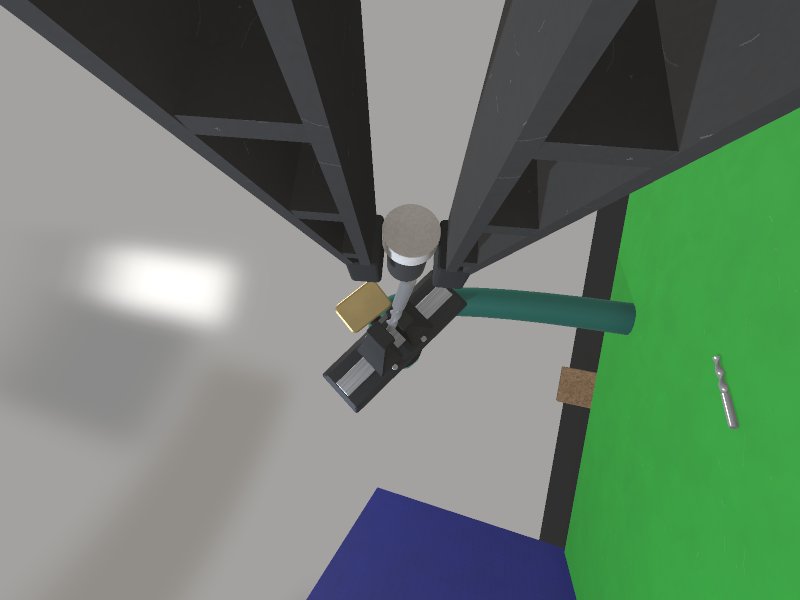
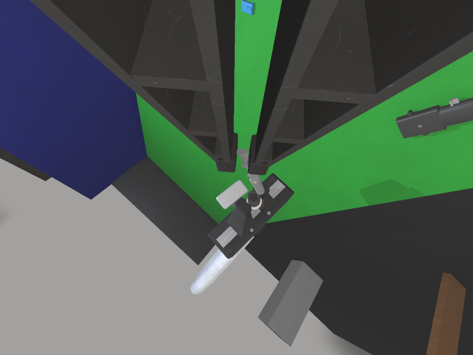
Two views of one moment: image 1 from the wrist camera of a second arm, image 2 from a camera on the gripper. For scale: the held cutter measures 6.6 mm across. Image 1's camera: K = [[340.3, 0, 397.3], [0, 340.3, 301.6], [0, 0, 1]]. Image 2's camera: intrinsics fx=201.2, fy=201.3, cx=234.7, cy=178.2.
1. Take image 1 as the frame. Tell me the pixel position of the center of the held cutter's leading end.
(409, 278)
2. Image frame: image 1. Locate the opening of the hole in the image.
(405, 264)
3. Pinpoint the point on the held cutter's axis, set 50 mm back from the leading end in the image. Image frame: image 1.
(393, 317)
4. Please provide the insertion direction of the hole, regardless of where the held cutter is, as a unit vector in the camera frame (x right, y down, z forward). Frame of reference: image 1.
[0.04, -0.26, -0.96]
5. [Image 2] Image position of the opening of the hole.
(253, 196)
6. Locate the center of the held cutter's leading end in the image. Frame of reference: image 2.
(260, 190)
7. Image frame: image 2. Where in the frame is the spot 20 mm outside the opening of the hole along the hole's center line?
(253, 191)
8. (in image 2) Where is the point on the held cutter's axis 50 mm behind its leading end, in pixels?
(249, 167)
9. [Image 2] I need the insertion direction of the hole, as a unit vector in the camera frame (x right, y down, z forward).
[0.10, 0.30, 0.95]
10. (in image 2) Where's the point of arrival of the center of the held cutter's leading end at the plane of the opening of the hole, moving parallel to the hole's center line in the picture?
(259, 198)
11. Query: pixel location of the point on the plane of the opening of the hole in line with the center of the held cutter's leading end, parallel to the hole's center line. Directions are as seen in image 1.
(415, 251)
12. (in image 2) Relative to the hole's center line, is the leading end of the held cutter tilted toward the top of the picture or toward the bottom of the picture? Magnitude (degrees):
Down, 2°
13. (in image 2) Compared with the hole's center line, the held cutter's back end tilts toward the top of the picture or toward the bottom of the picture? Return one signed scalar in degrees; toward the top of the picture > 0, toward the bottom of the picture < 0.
2
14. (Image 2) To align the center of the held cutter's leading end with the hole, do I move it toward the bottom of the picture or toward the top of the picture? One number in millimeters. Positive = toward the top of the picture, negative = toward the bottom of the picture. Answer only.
1.6
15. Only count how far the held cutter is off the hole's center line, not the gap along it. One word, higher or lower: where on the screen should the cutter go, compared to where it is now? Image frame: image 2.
higher
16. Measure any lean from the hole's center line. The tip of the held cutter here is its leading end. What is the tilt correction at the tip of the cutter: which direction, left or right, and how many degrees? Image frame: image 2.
Left, 9°
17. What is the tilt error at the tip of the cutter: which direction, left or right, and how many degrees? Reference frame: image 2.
Right, 9°
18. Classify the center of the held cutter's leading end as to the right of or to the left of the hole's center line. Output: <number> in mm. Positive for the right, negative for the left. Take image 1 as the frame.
2.3
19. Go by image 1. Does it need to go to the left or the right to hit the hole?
left
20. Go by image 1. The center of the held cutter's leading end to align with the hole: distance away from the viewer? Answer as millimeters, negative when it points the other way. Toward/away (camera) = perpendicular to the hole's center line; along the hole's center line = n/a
-5.1
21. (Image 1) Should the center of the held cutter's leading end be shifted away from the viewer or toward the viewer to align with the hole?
Toward
